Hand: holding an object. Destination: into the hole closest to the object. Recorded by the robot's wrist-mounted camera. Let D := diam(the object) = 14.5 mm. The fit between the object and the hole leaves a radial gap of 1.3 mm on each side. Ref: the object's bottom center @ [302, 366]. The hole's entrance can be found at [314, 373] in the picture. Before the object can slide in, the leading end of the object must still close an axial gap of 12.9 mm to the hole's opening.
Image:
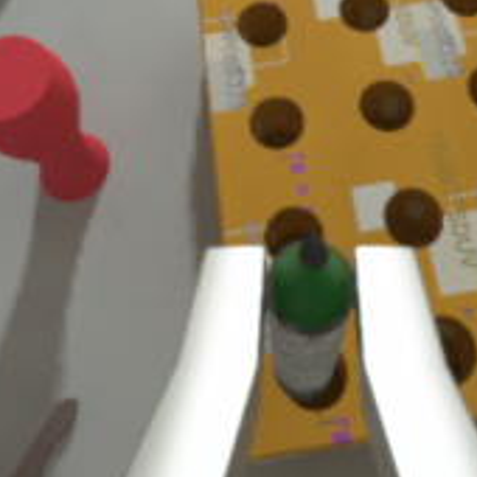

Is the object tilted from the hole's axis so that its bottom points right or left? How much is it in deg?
left, 1 deg
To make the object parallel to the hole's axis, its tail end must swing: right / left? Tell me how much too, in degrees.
left, 1 deg
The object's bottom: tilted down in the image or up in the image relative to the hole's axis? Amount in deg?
down, 2 deg
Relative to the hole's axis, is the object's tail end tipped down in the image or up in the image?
up
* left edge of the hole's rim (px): [281, 373]
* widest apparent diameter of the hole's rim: 75 px
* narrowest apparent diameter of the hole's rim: 66 px
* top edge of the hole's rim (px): [314, 336]
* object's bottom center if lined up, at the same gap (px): [315, 367]
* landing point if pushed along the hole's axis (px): [303, 372]
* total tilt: 3 deg
